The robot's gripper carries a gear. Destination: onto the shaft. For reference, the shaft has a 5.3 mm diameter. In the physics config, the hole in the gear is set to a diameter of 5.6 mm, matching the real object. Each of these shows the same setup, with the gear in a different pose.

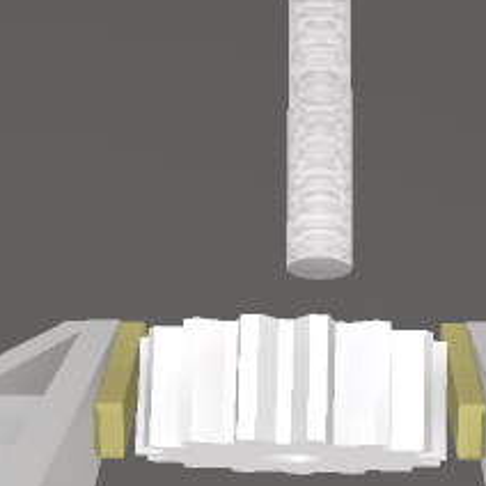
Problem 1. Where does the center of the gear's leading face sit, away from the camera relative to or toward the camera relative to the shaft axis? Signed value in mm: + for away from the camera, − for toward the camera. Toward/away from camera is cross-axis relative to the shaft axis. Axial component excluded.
-1
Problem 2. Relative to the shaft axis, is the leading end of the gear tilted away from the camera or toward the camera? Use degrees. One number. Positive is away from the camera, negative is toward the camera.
-7
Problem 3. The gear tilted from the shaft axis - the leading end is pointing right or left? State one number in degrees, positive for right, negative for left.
+1

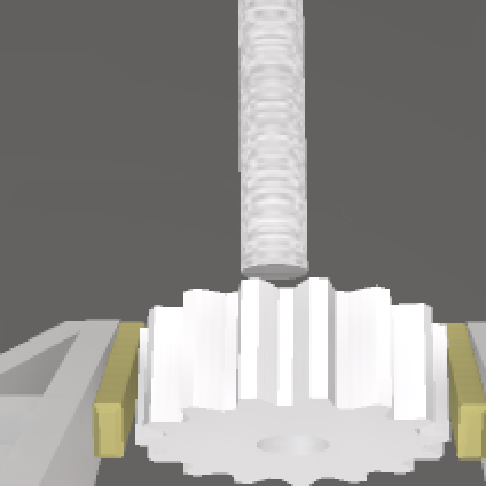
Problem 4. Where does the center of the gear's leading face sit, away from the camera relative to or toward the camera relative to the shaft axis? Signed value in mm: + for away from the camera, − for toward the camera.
+1
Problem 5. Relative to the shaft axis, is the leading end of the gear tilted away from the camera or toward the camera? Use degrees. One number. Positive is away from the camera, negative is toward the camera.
+8
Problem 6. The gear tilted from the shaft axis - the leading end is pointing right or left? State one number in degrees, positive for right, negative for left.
+1

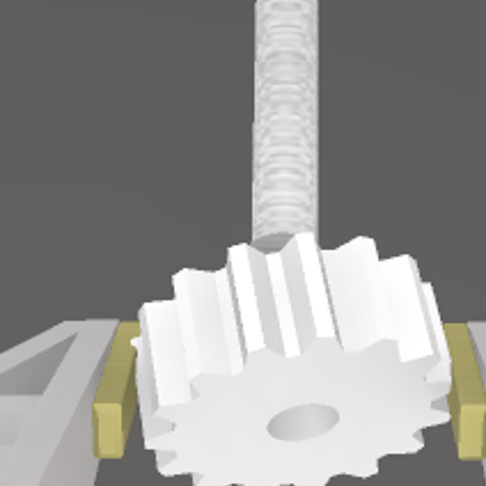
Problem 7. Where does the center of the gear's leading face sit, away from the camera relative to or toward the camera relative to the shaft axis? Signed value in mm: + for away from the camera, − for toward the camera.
0
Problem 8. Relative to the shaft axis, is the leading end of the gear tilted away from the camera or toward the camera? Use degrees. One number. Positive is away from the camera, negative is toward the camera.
+13
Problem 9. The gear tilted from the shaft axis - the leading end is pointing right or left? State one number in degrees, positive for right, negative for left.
-10

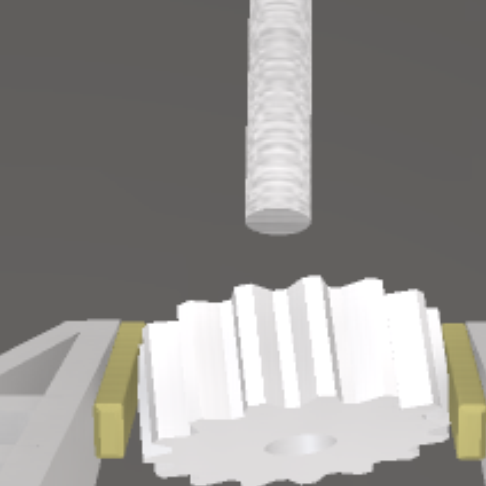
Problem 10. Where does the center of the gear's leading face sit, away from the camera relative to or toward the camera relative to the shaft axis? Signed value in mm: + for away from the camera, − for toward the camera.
+1
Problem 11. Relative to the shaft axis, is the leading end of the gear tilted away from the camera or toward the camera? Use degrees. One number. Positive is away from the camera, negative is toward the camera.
0
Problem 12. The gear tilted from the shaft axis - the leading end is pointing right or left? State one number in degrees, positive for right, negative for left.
-7

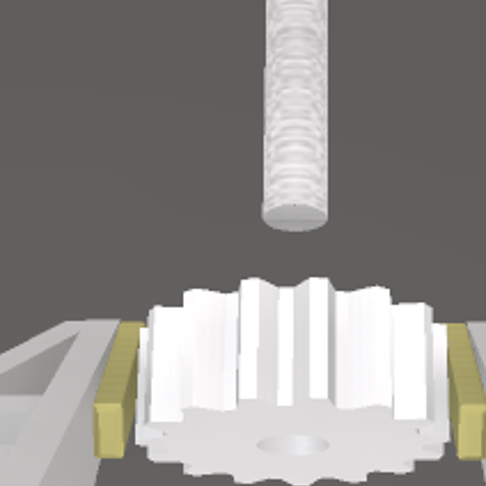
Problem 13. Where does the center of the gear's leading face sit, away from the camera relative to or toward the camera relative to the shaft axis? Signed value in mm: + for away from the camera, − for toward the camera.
0
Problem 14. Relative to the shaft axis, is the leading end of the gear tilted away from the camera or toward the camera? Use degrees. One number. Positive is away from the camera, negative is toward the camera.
0
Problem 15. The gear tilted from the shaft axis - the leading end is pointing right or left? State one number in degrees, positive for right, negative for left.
0

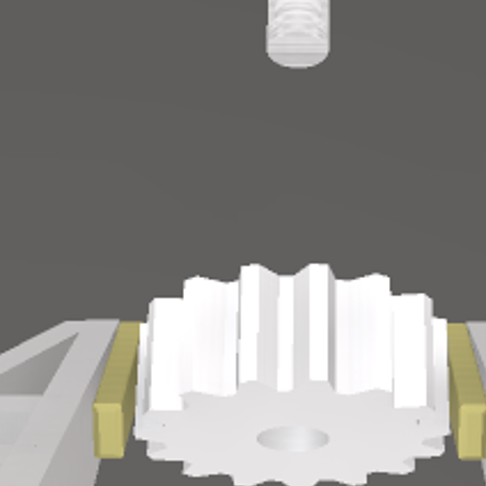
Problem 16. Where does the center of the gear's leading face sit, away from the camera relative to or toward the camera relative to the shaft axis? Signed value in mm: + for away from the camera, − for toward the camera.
0
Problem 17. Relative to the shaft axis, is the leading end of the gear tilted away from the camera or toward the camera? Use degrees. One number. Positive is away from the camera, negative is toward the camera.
0
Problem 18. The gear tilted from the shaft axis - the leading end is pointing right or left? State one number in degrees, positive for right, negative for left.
0
